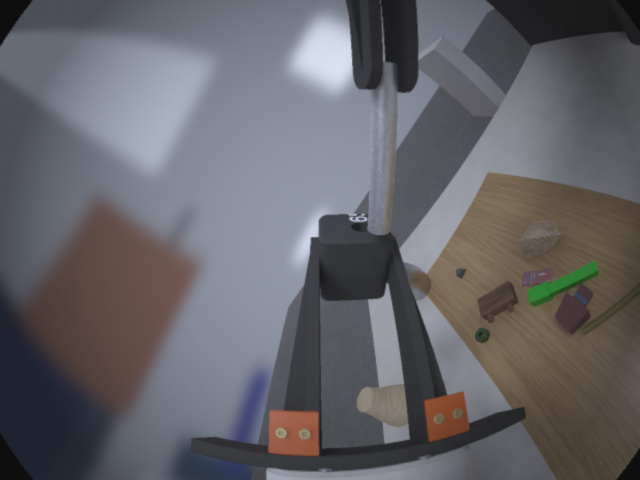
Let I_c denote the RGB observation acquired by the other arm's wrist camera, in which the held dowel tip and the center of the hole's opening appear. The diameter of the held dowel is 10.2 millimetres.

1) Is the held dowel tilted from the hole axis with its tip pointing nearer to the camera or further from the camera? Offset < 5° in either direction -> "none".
none
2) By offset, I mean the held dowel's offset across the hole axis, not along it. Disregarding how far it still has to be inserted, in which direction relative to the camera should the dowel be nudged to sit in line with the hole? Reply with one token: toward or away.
away
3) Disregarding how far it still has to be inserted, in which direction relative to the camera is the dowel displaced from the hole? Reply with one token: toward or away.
toward
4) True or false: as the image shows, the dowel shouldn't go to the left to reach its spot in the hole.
False
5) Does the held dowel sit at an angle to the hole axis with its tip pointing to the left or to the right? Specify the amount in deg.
1° right
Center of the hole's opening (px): (361,227)
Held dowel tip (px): (378,229)
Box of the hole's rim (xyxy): [351, 222, 372, 231]
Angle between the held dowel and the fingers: 0°
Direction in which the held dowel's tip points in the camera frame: [0.04, 0.86, 0.52]
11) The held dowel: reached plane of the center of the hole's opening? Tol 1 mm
No
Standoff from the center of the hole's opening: 6 mm
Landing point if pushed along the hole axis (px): (377,241)
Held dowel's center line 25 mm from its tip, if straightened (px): (383,175)
